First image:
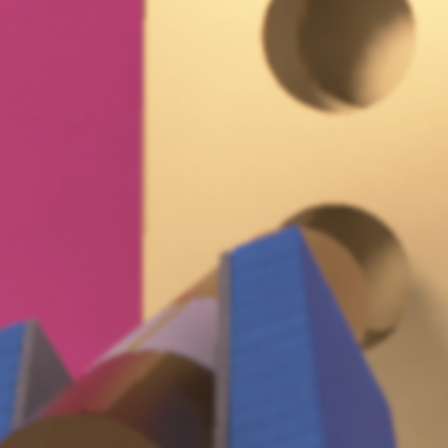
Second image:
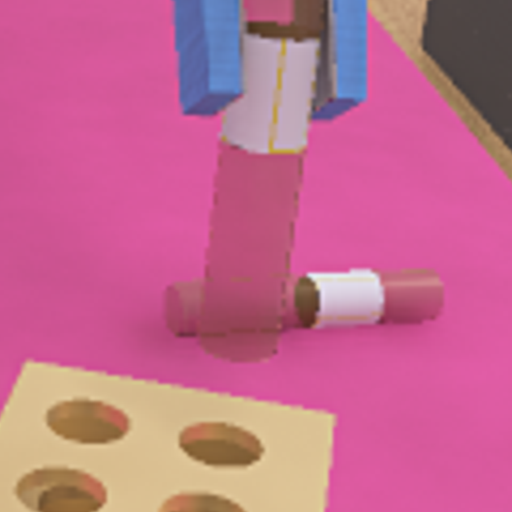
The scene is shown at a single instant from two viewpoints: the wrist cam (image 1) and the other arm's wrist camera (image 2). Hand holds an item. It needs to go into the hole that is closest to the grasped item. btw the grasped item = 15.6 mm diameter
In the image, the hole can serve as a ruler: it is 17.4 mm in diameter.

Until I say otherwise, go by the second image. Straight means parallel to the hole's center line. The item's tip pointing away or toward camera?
toward
